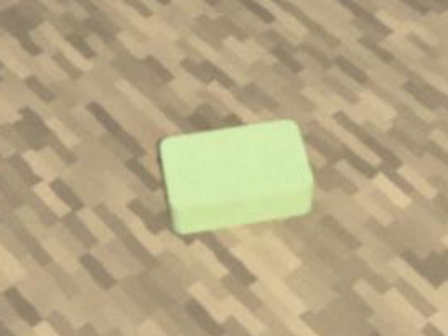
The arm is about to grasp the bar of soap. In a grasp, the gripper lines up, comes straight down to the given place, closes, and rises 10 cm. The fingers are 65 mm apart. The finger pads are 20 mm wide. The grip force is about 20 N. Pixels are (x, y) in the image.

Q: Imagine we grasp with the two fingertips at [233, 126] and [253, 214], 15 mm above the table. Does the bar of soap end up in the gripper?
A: Yes
